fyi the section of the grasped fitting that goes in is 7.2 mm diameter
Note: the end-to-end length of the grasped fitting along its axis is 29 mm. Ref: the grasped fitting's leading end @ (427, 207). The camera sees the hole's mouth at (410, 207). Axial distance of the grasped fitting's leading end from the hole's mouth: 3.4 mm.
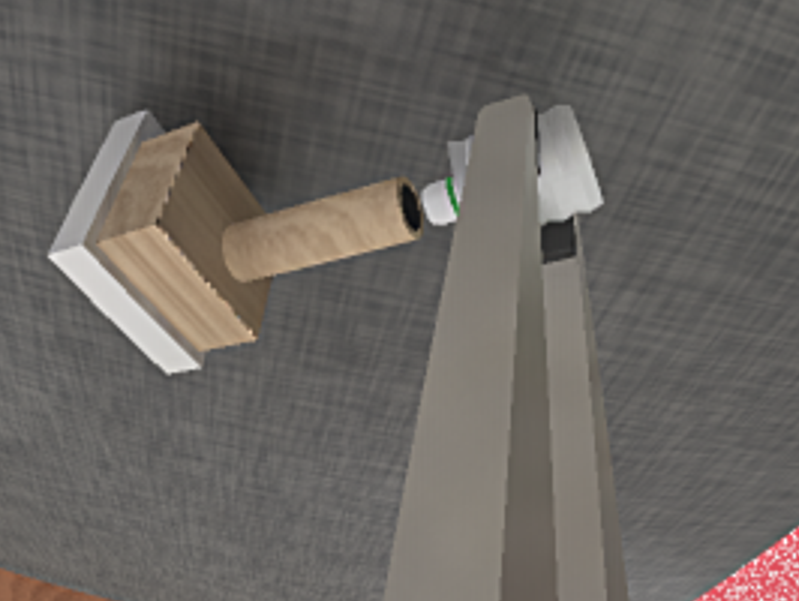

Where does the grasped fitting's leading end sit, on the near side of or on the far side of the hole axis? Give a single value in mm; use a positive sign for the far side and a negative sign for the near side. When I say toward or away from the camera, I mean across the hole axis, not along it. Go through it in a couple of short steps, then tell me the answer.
Tip at (427, 207), hole at (410, 207)
Gap along the axis ≈ 3.4 mm
Pushed straight in, it lands at (409, 212)
Its miss has a component of 2.4 px to the near side
Scale that way ≈ 2.02 px/mm
Offset = 2.4 / 2.02 = 1.2 mm
Answer: -1.2
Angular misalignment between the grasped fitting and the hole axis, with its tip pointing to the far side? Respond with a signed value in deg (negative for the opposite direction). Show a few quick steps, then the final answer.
If it were straight, the grasped fitting would be seen about 71° from end-on
It's seen about 79° from end-on
Its back end leans 79 - 71 = 8° to the far side, so its tip points to the near side
Answer: -8
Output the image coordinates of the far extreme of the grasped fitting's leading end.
(430, 206)
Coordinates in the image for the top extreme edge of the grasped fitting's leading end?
(422, 191)
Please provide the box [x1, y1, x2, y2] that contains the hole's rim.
[400, 184, 420, 230]
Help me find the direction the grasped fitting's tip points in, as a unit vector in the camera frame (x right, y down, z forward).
[-0.94, 0.32, 0.08]
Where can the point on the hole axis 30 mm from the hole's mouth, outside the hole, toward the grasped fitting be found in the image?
(577, 163)
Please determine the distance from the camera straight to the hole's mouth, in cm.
14.4 cm
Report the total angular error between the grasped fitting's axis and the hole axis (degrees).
9 degrees
